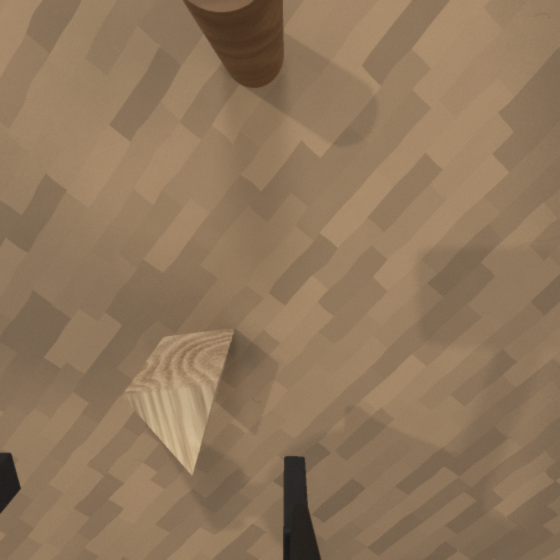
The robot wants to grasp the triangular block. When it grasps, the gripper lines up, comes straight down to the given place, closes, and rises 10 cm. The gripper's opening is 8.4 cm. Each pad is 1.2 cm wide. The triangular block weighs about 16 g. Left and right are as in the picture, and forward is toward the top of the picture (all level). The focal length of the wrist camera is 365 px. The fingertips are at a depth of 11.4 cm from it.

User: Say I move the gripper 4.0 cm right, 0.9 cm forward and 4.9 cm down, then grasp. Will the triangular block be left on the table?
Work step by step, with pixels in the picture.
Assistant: Open fingertips: [183, 365] and [377, 367]
Their height above the table: 1.0 cm
Way in: a finger hits the triangular block at [152, 400].
Answer: Yes

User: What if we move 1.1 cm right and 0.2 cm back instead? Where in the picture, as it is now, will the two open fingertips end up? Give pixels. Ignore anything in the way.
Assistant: [53, 474] and [319, 478]

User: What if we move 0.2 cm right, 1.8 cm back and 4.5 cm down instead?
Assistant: [101, 421] and [288, 424]
